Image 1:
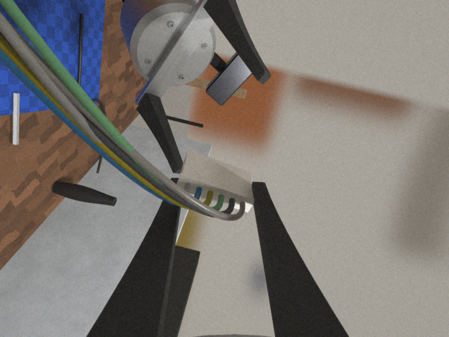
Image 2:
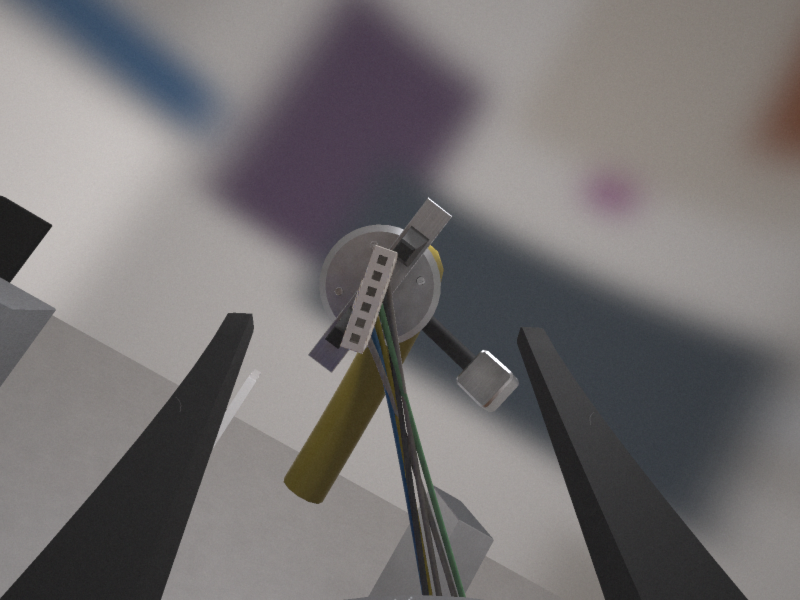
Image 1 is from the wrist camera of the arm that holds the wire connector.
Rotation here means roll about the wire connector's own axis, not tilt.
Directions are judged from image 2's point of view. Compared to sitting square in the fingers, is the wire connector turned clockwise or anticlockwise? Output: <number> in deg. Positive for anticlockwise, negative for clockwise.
+18
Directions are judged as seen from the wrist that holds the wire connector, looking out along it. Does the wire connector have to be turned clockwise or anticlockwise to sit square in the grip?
anticlockwise
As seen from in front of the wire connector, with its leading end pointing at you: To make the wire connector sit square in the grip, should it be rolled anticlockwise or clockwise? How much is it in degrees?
18° clockwise
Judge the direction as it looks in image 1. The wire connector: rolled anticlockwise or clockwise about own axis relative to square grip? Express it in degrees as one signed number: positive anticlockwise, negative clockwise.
-18
